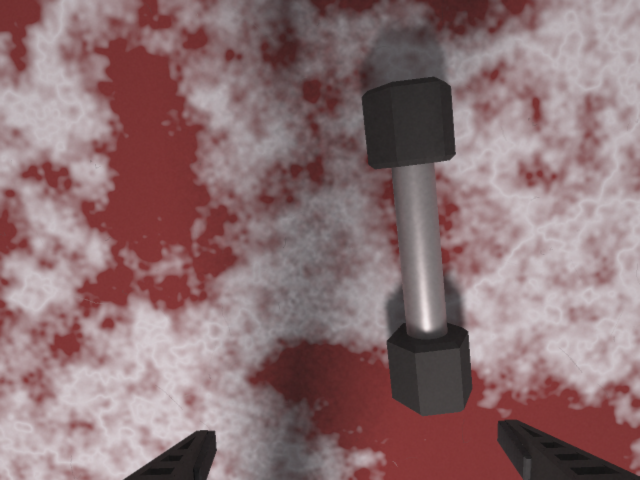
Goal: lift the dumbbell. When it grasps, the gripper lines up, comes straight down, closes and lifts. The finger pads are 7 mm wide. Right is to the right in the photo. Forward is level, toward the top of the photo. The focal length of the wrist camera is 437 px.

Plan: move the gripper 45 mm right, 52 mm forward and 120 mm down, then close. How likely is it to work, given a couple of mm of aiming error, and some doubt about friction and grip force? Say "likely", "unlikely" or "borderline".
unlikely

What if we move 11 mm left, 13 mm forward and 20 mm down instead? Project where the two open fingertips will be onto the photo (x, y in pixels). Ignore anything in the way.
[196, 372] and [444, 364]

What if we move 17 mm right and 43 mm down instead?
[281, 375] and [494, 368]

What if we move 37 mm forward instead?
[210, 327] and [503, 317]
